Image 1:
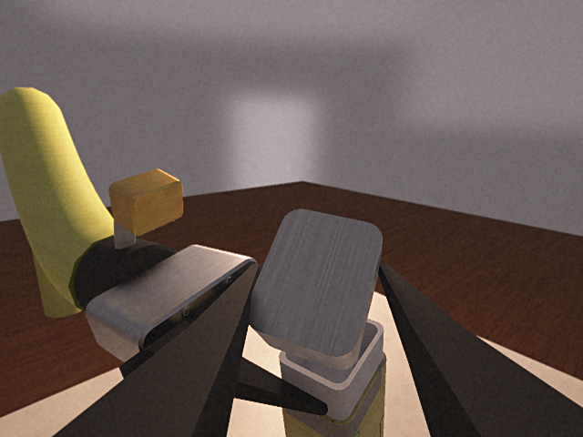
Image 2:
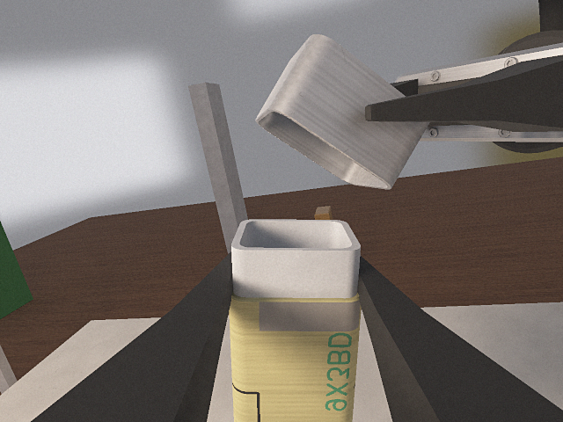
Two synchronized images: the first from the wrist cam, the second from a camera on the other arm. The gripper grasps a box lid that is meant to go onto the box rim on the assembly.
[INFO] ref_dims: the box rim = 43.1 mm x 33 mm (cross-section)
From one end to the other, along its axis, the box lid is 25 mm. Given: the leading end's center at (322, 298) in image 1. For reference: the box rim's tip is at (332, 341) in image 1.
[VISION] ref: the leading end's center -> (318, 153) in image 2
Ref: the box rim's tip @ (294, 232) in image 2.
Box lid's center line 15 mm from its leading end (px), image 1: (318, 284)
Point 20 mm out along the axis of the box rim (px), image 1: (331, 305)
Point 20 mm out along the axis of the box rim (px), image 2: (295, 179)
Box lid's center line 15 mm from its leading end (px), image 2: (340, 115)
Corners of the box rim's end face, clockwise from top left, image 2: (241, 219), (345, 219), (363, 250), (228, 249)
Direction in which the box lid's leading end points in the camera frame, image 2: [-0.50, 0.86, 0.00]
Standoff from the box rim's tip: 28.9 mm
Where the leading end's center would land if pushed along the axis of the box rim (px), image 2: (315, 232)
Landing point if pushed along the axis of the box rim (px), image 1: (325, 353)
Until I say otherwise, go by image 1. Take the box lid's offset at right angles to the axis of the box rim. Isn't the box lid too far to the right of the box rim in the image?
No
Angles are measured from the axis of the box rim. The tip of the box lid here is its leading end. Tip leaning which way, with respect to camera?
Away from the camera.
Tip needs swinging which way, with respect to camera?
Toward the camera.
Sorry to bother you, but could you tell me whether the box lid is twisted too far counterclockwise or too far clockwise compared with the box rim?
Counterclockwise
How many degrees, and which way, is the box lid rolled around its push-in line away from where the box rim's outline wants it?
12° counterclockwise.
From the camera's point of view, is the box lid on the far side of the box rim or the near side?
The near side
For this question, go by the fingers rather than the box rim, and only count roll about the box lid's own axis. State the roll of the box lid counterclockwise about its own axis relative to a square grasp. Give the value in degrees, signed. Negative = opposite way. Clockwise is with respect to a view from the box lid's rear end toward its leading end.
-19
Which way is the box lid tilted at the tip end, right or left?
Right
